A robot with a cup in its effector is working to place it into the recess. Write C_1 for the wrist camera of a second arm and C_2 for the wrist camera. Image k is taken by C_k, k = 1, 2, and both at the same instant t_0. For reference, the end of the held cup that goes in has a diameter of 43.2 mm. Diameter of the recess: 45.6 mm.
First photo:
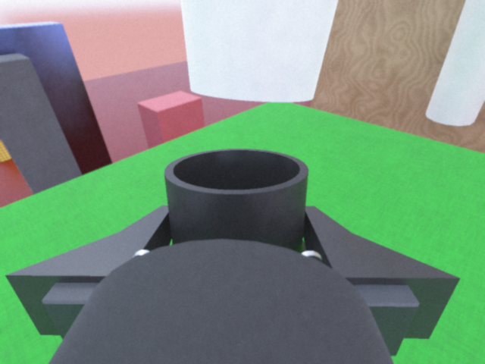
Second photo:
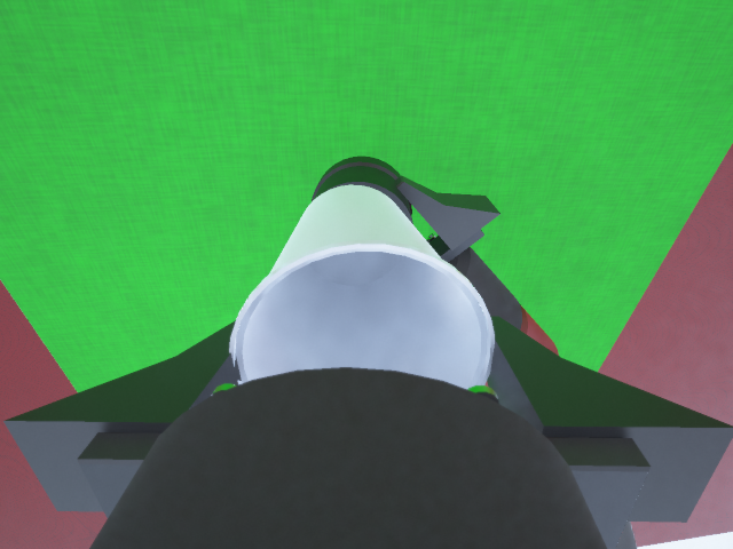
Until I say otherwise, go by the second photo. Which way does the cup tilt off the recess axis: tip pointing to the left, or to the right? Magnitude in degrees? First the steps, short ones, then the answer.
Tip at (353, 238)
50 mm back along its center line: (359, 305)
If it were straight, that would be at (343, 305)
The difference has a component of 15.6 px to the right
At about 3.52 px/mm, that's 15.6 / 3.52 = 4.4 mm
Its back end leans asin(4.4 / 50) = 5° that way, so its tip points to the left
So: left, 5°

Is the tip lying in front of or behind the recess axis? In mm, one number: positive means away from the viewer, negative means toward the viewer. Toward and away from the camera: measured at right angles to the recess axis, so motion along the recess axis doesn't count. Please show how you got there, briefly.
The second photo: tip at (353, 238), recess at (358, 236)
The first photo: tip at (252, 92), recess at (236, 165)
Let g be the gap along the axis, d the offset away from the second photo's camera, and s the offset to the right in the second photo
s ≈ -2.3 mm
In the second photo it looks 1.0 mm out along the axis: 0.38 g + 0.93 d + 0.02 s = 1.0
In the first photo it looks 26.3 mm out along the axis: 0.95 g - 0.19 d - 0.24 s = 26.3
Solving: g = 25.3 mm, d = -9.2 mm
So: -9.2

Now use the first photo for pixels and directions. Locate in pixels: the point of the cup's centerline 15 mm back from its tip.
(255, 46)

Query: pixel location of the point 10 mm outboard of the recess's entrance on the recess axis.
(236, 138)

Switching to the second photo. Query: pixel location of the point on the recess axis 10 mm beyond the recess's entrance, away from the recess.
(357, 245)

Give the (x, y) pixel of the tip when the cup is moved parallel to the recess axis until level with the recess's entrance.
(356, 217)

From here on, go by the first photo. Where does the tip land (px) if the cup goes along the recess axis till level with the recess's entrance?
(251, 159)

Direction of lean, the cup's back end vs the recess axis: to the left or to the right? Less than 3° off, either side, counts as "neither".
right

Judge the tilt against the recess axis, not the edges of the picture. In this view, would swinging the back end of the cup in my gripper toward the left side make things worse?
No

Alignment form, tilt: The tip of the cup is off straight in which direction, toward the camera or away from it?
The tip is off straight by 4° away from the camera.
